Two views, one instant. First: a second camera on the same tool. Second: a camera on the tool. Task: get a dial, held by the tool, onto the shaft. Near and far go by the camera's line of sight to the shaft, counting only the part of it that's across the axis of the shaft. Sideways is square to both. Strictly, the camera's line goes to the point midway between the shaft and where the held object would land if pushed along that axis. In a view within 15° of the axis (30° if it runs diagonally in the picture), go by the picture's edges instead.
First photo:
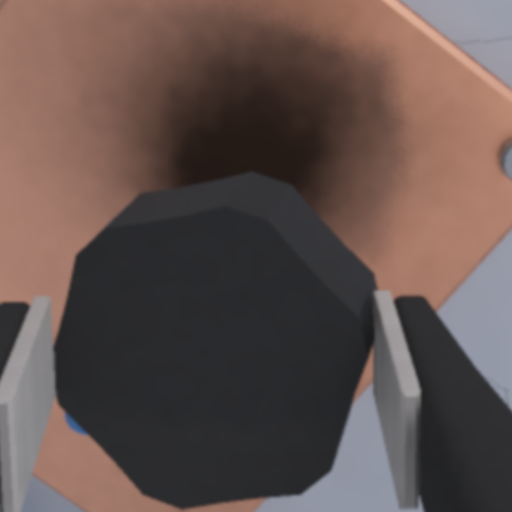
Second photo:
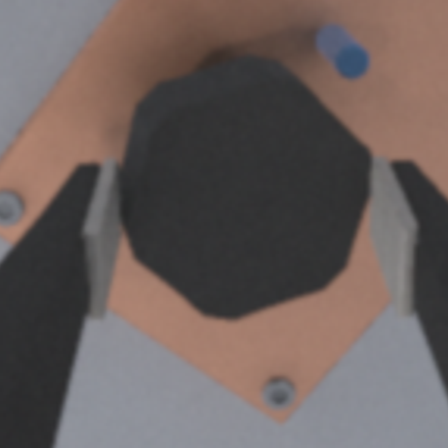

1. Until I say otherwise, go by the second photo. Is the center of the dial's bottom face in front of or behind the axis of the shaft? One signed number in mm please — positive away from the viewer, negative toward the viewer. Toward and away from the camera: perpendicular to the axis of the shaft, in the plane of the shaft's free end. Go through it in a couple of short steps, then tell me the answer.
The second photo: leading end at (230, 171), shaft at (353, 62)
The first photo: leading end at (231, 315), shaft at (85, 418)
Let g be the gap along the axis, d the offset away from the second photo's camera, and s the offset to the right in the second photo
s ≈ -23.1 mm
In the second photo it looks -0.7 mm out along the axis: 0.27 g + 0.92 d + 0.27 s = -0.7
In the first photo it looks -15.9 mm out along the axis: 0.51 g - 0.59 d + 0.62 s = -15.9
Solving: g = 2.9 mm, d = 5.2 mm
So: +5.2
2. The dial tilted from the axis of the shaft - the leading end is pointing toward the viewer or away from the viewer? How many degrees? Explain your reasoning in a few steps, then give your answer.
Leading end at (230, 171)
10 mm back along its center line: (247, 195)
If it were straight, that would be at (235, 193)
The difference has a component of 8.3 px away from the viewer
At about 6.9 px/mm, that's 8.3 / 6.9 = 1.2 mm
Its tail end leans asin(1.2 / 10) = 7° that way, so its leading end points toward the viewer
So: Toward, 7°
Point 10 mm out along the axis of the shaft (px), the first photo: (70, 462)
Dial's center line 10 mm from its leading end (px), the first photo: (210, 350)
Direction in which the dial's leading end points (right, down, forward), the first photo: [0.21, -0.21, 0.95]
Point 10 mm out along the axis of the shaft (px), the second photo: (366, 77)
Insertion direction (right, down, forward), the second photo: [-0.06, -0.32, 0.95]
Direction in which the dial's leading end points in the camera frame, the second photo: [-0.23, -0.35, 0.91]
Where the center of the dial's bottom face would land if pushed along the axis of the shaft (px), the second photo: (228, 165)
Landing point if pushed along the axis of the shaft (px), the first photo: (233, 305)
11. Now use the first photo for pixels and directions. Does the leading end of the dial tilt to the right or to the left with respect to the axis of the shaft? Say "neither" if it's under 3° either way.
Right
